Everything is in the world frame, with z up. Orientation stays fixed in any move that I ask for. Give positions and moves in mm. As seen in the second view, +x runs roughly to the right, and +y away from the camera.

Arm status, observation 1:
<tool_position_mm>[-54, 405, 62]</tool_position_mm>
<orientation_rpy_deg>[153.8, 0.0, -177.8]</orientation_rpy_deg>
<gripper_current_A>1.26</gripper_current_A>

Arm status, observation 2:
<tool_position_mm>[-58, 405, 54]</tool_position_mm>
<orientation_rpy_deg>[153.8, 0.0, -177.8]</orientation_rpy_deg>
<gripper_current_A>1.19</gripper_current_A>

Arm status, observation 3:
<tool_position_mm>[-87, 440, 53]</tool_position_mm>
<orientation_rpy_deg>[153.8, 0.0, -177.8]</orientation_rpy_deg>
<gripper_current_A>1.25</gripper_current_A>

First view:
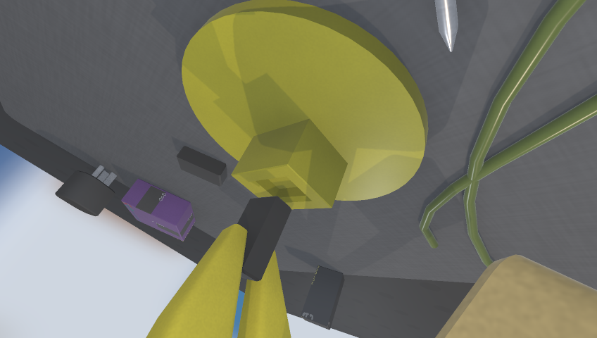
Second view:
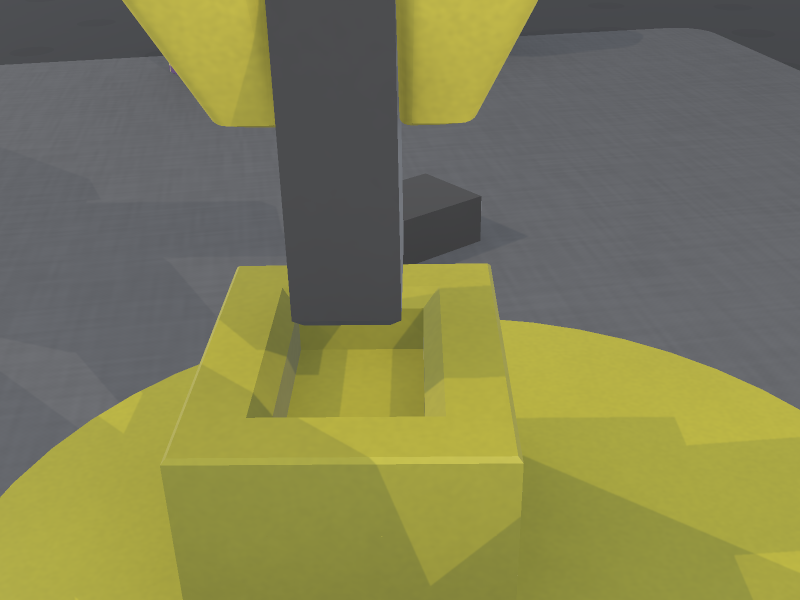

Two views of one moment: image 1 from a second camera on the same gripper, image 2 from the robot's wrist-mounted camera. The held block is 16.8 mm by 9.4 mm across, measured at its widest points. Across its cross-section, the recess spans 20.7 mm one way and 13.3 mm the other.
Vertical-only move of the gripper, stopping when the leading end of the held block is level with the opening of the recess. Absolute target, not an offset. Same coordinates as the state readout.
[-87, 440, 48]
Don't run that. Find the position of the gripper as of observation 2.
[-58, 405, 54]
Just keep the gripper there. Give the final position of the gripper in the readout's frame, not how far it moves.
[-87, 440, 53]
